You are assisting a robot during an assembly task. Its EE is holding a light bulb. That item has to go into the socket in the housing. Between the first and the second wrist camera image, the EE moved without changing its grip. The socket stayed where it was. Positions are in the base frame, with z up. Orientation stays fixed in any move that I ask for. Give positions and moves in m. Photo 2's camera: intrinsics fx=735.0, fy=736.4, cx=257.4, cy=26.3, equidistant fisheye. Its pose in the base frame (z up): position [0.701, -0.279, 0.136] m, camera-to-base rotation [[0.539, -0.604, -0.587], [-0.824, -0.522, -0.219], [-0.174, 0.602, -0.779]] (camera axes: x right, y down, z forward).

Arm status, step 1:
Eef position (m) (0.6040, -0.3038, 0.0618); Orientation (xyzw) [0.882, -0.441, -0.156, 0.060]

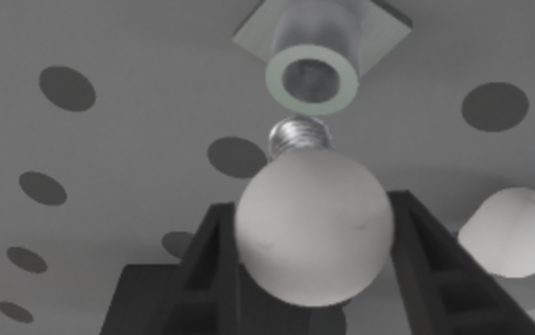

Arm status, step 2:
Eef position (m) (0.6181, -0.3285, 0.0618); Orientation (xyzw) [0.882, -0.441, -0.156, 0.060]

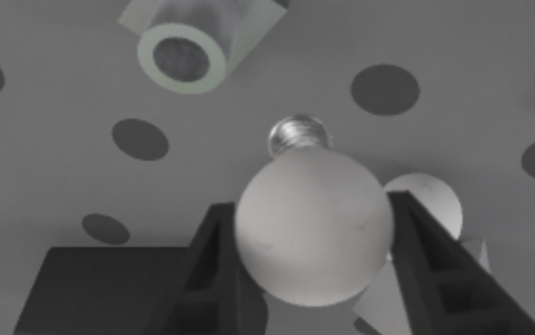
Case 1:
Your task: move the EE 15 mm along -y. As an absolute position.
(0.6181, -0.3435, 0.0618)
